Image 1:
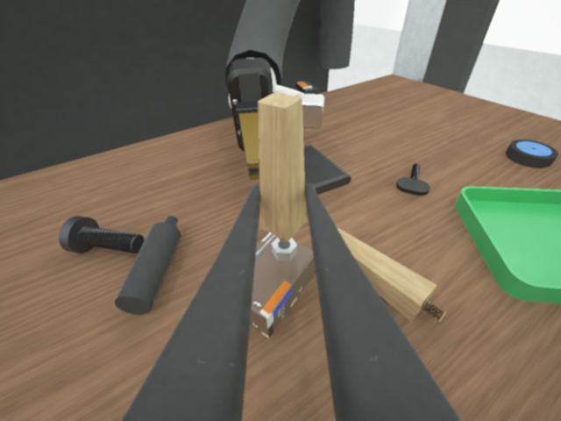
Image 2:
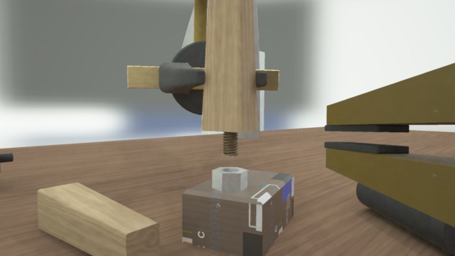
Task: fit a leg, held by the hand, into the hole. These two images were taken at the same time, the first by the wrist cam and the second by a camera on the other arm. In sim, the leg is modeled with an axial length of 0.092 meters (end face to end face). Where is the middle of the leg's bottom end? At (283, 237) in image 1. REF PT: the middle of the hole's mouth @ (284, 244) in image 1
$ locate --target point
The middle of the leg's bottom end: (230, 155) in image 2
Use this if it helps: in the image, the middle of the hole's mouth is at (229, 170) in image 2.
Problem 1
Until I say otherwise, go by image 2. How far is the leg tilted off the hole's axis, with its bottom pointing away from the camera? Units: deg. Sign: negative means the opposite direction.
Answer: 0
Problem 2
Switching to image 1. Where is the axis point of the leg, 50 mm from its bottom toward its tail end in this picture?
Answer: (282, 175)
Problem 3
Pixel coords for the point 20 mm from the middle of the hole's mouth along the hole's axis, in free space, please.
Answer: (283, 223)
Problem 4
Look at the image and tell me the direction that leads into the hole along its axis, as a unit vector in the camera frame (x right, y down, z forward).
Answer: [0.03, 0.75, 0.66]
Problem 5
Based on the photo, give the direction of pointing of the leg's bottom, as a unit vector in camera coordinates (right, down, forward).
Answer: [0.03, 0.75, 0.66]
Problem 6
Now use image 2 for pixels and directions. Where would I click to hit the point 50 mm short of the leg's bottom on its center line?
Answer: (230, 53)
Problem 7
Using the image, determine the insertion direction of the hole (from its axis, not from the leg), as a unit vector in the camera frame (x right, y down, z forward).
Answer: [-0.01, 1.00, 0.06]
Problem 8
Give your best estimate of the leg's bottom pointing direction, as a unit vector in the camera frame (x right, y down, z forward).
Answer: [-0.01, 1.00, 0.06]
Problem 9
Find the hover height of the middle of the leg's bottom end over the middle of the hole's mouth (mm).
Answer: 7 mm
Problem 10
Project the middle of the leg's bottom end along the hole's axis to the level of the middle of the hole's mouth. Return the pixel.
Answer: (230, 169)
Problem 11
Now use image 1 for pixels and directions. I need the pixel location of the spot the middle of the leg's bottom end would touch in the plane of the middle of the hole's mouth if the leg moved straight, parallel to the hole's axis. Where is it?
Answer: (283, 244)
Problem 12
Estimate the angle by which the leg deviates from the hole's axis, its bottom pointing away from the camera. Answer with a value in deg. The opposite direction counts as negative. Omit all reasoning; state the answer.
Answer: 0
